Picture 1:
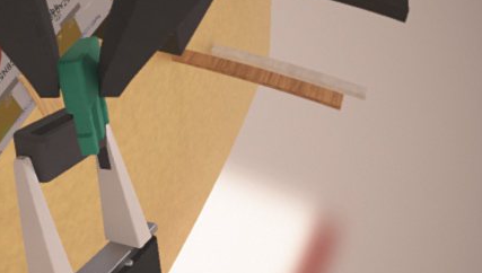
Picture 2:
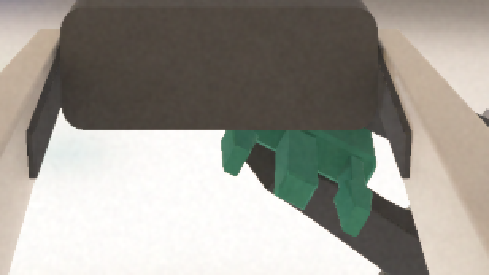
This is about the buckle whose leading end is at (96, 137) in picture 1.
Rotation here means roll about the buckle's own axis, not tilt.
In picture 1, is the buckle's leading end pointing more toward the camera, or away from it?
away
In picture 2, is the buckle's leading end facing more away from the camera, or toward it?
toward
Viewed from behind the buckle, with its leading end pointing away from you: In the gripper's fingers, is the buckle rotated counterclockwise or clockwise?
clockwise
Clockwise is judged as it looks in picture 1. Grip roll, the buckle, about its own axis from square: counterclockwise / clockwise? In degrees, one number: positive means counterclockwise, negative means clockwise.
-13.3
